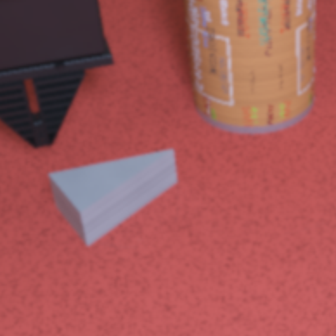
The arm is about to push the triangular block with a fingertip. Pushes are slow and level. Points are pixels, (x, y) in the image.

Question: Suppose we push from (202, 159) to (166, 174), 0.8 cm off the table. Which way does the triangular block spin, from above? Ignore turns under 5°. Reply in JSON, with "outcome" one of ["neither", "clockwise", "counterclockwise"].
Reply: {"outcome": "neither"}

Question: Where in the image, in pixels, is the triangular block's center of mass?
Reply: (105, 194)

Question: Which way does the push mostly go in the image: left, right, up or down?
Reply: left
